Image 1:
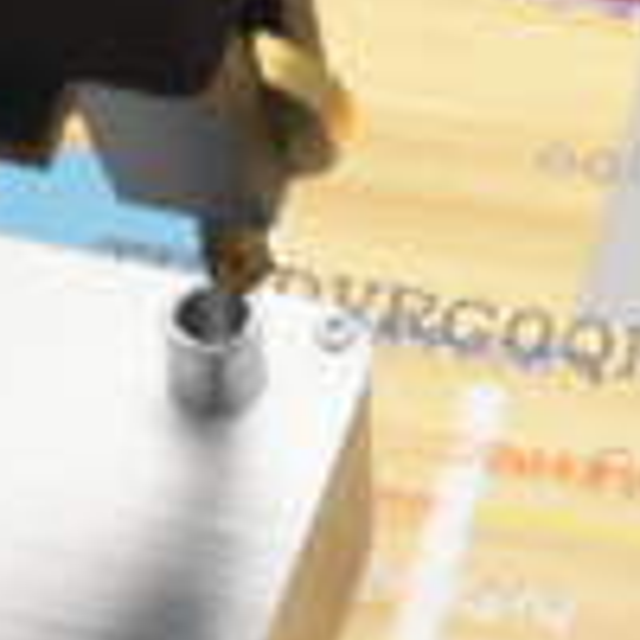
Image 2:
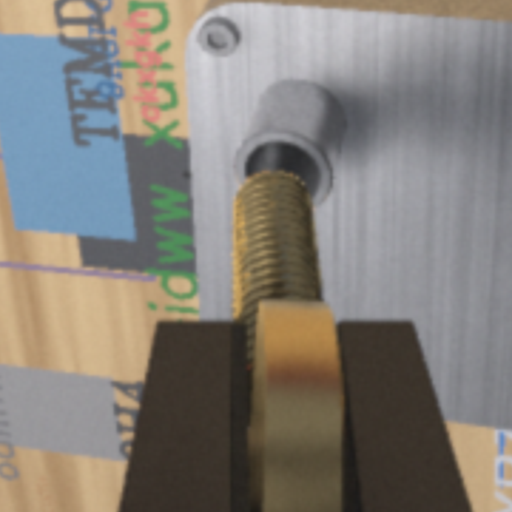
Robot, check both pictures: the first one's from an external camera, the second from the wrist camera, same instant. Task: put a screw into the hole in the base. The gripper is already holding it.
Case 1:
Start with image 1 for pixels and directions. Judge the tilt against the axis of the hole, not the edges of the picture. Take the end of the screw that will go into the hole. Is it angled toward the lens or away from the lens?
Away from the lens
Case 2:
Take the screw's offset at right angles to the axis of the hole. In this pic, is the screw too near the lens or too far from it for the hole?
Too near
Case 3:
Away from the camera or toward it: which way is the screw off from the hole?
toward
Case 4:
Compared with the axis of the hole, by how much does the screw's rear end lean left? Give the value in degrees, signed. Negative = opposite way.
2
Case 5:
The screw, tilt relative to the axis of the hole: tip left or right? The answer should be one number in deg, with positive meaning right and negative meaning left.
2
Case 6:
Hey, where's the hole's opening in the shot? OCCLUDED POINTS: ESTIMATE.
(212, 314)
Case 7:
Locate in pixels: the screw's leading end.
(240, 263)
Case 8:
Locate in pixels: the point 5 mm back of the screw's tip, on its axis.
(237, 244)
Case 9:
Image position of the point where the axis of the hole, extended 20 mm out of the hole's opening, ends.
(205, 211)
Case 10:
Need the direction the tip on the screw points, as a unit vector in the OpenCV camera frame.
[0.08, 0.49, 0.87]
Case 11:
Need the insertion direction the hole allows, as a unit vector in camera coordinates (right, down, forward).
[0.05, 0.67, 0.74]
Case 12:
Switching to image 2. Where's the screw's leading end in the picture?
(272, 203)
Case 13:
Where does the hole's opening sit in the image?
(282, 174)
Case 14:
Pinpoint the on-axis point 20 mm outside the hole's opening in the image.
(251, 272)
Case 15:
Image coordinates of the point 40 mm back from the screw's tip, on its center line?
(287, 470)
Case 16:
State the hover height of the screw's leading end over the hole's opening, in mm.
12.9 mm
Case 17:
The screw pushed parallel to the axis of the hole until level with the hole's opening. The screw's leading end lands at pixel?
(291, 144)
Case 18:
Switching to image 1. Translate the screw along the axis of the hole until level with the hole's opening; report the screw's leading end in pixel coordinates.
(244, 328)
